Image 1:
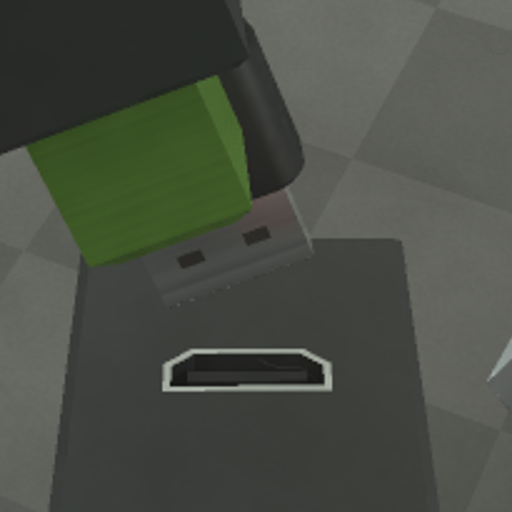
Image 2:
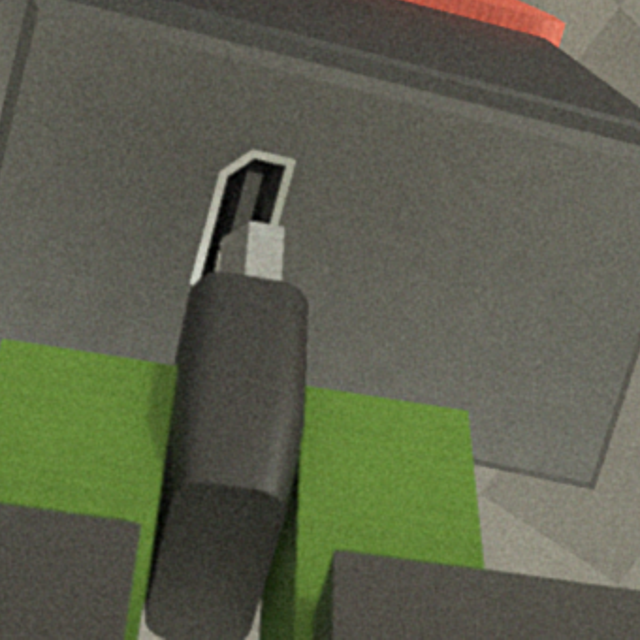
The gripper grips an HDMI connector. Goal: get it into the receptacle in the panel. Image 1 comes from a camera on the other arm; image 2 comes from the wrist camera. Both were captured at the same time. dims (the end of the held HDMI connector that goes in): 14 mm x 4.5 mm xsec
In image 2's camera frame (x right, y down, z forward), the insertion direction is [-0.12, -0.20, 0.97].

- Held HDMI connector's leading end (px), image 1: (239, 269)
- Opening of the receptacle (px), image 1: (247, 369)
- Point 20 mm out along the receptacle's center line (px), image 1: (247, 190)
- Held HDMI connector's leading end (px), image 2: (239, 288)
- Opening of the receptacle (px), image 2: (239, 235)
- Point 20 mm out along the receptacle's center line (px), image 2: (244, 318)
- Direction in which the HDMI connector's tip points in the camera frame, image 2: [-0.02, -0.52, 0.85]
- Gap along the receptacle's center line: 11.5 mm
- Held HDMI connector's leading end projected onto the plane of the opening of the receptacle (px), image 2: (237, 242)
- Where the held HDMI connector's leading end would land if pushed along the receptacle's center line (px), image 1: (239, 369)

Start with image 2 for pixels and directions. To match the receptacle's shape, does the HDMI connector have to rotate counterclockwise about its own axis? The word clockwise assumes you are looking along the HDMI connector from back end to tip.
No

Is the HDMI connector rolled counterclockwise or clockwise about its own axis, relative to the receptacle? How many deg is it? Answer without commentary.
Counterclockwise, 3.9°

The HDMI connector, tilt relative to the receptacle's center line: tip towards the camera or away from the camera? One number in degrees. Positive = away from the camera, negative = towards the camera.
-20.1

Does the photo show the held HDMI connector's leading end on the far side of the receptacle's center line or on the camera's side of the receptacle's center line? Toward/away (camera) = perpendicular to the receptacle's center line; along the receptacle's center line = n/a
Far side

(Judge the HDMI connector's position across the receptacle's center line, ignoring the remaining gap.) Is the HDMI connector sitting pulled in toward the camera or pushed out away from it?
Pushed out away from the camera, 0.7 mm.

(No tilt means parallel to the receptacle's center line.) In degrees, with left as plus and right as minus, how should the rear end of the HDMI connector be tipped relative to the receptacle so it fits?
-5.6°

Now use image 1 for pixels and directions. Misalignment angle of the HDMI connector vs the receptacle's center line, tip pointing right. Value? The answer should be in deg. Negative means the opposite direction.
20.8
